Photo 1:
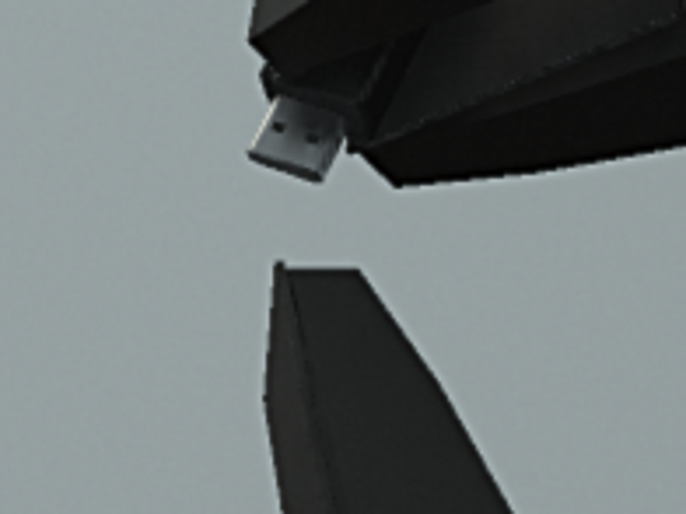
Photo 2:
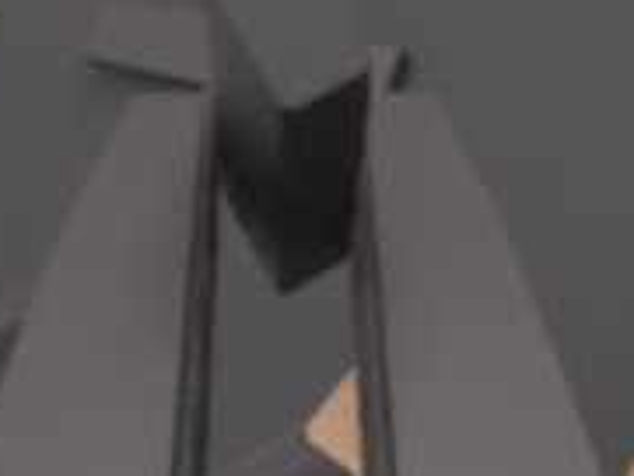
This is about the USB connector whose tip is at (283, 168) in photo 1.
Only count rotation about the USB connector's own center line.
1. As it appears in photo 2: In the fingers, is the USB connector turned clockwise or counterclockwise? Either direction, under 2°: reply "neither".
counterclockwise
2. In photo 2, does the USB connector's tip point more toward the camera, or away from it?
away
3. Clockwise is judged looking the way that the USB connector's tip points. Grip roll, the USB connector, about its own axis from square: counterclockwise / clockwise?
counterclockwise
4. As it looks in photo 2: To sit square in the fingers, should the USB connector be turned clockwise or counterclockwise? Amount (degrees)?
30° clockwise
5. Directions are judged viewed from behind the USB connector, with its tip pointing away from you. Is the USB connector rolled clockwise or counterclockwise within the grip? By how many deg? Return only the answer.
30° counterclockwise
